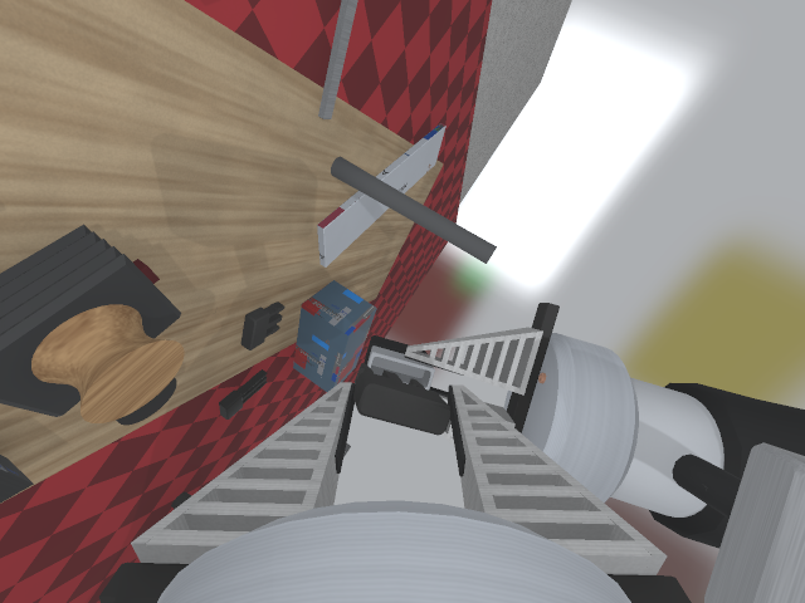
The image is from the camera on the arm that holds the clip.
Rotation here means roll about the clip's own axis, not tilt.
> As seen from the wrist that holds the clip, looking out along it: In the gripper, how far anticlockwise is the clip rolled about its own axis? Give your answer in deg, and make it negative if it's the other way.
-20
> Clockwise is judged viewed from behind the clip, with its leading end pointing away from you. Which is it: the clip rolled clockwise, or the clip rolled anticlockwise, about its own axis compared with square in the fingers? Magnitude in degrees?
20° clockwise
